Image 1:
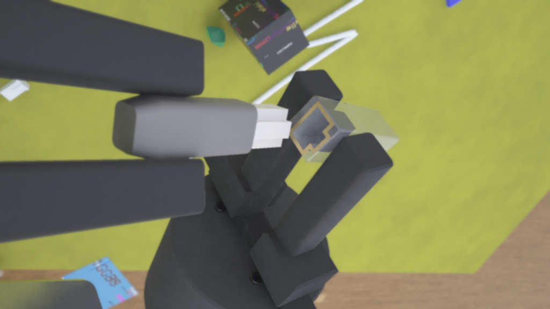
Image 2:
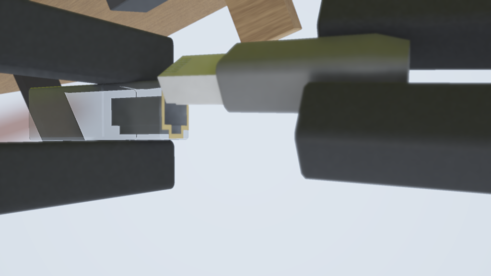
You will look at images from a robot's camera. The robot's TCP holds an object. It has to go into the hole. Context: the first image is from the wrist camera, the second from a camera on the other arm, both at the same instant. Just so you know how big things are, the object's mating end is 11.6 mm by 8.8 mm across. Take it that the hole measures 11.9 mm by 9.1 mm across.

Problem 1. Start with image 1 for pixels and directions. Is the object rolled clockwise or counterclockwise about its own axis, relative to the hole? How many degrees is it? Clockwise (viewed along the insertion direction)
34° counterclockwise

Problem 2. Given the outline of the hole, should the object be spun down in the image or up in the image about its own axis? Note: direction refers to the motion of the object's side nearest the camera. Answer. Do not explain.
Down

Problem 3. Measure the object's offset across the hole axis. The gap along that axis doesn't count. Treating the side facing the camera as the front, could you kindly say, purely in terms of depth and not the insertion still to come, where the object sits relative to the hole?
Behind it

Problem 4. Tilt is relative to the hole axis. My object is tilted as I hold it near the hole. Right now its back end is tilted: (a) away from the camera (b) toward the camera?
a

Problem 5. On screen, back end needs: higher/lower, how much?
Higher, 6°
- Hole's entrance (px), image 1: (310, 128)
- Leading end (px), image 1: (277, 125)
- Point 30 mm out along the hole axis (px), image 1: (239, 118)
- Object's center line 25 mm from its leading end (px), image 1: (213, 126)
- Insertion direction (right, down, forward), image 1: [0.64, 0.04, 0.77]
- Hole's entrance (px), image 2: (176, 111)
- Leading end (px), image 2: (173, 78)
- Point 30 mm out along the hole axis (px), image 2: (293, 108)
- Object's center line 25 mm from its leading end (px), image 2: (274, 76)
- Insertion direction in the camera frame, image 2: [-0.95, 0.01, 0.31]
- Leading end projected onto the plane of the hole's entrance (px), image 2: (161, 79)
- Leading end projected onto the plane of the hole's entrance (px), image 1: (283, 126)
